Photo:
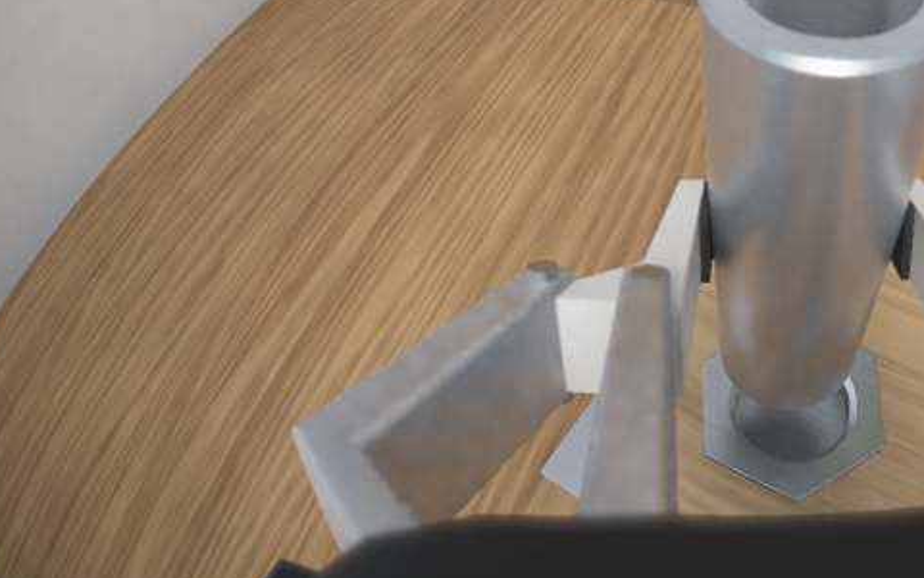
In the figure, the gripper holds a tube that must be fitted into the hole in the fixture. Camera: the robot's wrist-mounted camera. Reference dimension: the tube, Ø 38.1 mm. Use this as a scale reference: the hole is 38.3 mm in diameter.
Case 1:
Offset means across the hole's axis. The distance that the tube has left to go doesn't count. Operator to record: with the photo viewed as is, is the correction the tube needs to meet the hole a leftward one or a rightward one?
Rightward

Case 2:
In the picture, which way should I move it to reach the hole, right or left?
right

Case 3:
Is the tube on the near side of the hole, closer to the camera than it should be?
No

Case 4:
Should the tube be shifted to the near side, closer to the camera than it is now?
Yes

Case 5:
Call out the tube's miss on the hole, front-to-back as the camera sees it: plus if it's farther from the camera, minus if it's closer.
+3 mm
